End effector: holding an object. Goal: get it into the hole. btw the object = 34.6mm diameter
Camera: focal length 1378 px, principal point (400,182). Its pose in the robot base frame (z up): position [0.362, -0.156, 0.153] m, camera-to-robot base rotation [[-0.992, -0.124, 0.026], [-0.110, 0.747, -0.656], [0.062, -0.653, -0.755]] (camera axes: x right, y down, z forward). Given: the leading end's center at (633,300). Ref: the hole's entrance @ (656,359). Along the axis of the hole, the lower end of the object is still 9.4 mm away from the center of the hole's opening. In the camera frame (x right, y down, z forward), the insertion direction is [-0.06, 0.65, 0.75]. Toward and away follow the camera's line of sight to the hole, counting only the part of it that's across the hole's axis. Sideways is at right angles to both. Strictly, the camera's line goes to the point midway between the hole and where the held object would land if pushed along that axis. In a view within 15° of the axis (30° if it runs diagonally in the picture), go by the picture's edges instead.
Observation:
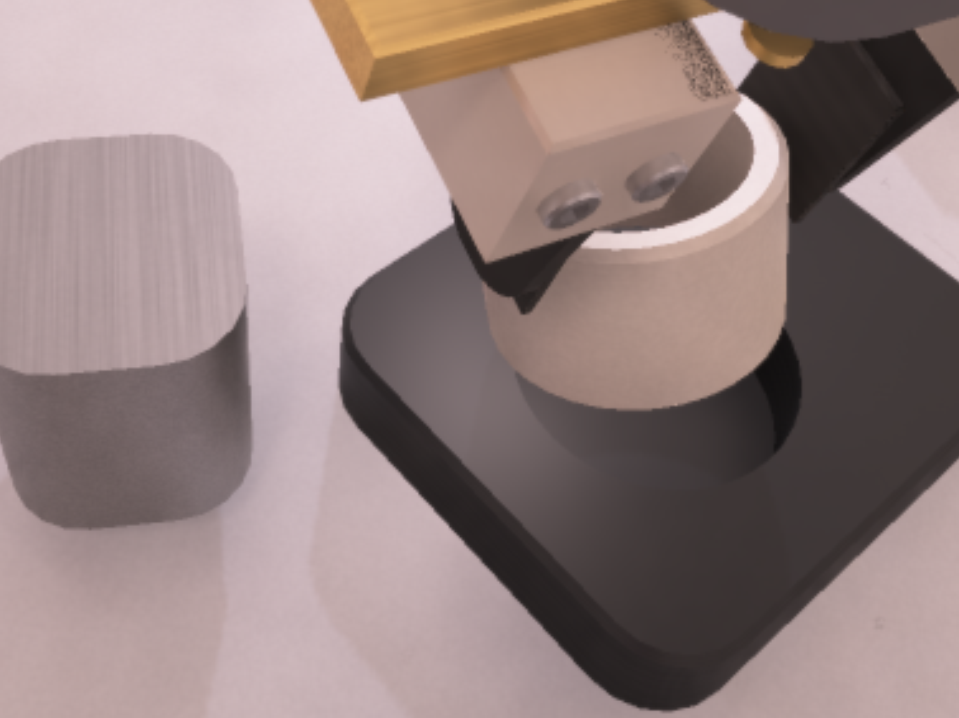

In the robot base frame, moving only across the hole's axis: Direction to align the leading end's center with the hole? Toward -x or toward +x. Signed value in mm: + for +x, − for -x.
-4.6

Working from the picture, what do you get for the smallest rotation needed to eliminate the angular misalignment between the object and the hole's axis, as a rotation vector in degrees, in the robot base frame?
[-10, -13, 0]

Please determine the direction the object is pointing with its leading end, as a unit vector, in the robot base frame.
[-0.23, 0.18, -0.96]

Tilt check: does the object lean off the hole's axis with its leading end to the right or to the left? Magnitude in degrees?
15.6° right

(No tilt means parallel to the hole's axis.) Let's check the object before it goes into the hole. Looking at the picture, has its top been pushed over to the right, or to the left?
Left

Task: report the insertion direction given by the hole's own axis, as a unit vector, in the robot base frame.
[0.00, 0.00, -1.00]

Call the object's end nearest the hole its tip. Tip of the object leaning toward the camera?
Yes

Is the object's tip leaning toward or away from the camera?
It's leaning toward the camera.

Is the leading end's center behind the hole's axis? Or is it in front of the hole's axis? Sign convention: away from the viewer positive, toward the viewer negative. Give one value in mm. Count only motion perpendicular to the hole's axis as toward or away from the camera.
0.0
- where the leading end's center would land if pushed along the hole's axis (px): (619,345)
